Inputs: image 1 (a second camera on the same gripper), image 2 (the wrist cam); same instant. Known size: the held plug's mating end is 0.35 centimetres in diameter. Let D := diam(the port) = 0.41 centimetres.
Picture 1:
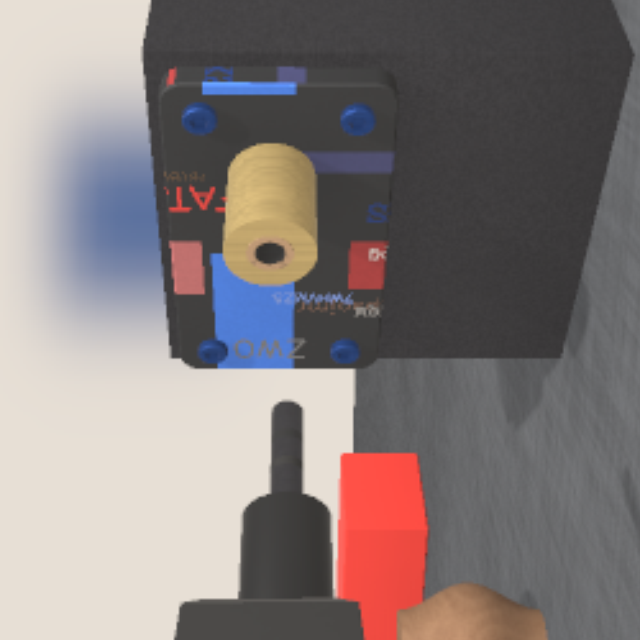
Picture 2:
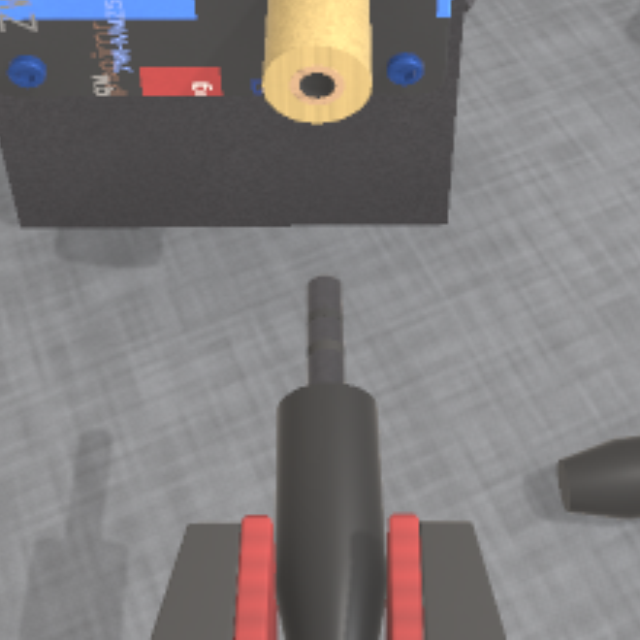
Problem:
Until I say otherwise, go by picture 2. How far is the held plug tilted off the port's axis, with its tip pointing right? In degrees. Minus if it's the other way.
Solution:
-2
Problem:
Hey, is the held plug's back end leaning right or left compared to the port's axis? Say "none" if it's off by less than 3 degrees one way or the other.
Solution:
none
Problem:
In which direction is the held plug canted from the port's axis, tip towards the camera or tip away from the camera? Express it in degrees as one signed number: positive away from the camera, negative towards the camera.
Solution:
0
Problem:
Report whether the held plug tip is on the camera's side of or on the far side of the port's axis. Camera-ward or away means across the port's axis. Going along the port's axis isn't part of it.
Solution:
Far side
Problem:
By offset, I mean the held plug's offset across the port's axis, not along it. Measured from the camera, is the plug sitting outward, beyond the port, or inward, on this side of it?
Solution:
Outward
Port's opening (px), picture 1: [270, 253]
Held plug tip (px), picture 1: [287, 407]
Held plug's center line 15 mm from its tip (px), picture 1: [286, 527]
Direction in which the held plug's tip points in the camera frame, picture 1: [-0.01, -0.60, 0.80]
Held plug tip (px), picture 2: [324, 282]
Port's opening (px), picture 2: [317, 85]
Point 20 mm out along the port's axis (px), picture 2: [314, 226]
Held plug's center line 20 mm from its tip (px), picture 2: [328, 474]
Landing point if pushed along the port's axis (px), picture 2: [326, 99]
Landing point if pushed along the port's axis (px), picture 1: [288, 248]
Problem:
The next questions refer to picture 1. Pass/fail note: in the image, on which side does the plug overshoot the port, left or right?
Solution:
Right
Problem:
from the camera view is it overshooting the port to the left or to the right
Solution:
to the right
